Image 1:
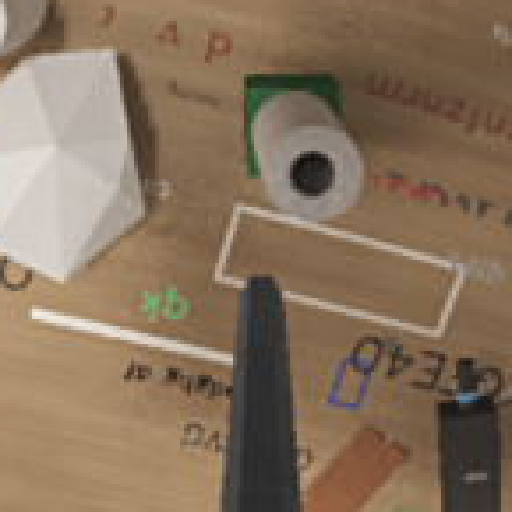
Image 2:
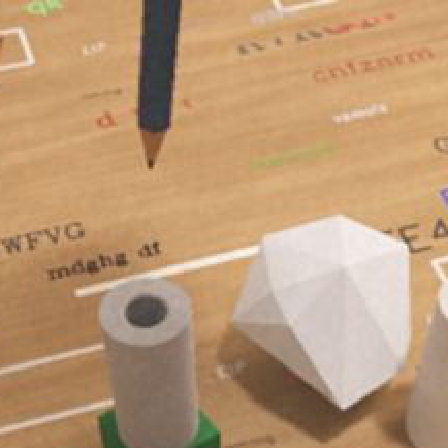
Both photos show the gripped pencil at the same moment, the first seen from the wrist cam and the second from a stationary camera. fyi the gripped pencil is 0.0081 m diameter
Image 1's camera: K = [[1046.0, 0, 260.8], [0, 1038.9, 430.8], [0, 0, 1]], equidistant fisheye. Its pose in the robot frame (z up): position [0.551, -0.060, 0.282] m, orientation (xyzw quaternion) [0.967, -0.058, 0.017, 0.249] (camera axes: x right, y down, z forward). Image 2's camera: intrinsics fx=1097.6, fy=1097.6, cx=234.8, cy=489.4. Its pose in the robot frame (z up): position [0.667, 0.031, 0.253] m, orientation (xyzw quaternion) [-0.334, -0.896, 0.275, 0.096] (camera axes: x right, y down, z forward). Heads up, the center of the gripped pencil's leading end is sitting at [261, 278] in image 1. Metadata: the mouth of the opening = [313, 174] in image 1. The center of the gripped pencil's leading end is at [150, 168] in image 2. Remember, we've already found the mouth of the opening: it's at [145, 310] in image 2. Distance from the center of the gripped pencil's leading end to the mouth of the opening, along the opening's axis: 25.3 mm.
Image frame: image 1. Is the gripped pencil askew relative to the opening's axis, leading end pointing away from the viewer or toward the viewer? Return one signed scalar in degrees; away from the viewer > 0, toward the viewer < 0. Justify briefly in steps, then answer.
If it were straight, the gripped pencil would be seen about 21° from end-on
It's seen about 12° from end-on
Its back end leans 21 - 12 = 9° toward the viewer, so its leading end points away from the viewer
=> 9
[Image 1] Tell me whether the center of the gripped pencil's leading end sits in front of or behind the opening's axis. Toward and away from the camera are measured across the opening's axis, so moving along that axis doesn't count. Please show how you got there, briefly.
Image 1: leading end at [261, 278], opening at [313, 174]
Image 2: leading end at [150, 168], opening at [145, 310]
Let g be the gap along the axis, d the offset away from image 1's camera, and s the offset to the right in image 1
s ≈ -16.1 mm
In image 1 it looks 14.7 mm out along the axis: 0.27 g + 0.95 d + 0.13 s = 14.7
In image 2 it looks 30.9 mm out along the axis: 0.69 g + 0.53 d - 0.5 s = 30.9
Solving: g = 25.0 mm, d = 10.6 mm
=> behind
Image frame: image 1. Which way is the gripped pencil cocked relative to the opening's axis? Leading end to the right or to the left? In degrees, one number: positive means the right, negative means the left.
1
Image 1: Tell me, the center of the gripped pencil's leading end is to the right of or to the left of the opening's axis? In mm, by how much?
left, 16.1 mm
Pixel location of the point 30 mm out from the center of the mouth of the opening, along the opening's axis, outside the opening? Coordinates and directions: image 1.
[330, 214]
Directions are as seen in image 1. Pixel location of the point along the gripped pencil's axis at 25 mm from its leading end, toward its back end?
[261, 308]
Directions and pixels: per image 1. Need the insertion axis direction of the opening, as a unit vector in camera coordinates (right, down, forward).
[-0.06, -0.48, 0.88]
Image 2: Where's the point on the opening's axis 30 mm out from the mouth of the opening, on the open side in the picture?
[133, 211]
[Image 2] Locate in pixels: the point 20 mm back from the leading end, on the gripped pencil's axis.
[155, 97]
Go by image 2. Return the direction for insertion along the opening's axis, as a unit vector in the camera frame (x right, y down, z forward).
[0.01, 0.56, 0.83]
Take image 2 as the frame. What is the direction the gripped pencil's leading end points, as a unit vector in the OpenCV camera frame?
[-0.12, 0.49, 0.87]
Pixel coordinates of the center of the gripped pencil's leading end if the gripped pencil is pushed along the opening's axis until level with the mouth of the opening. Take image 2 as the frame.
[158, 252]
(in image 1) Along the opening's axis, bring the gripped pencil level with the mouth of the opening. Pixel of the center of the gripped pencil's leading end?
[254, 238]
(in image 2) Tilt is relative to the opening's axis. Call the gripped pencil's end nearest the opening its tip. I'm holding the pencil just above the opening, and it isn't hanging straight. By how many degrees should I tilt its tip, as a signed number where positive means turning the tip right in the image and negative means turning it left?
7°
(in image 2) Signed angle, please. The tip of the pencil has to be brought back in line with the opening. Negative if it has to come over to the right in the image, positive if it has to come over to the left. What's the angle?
-7°
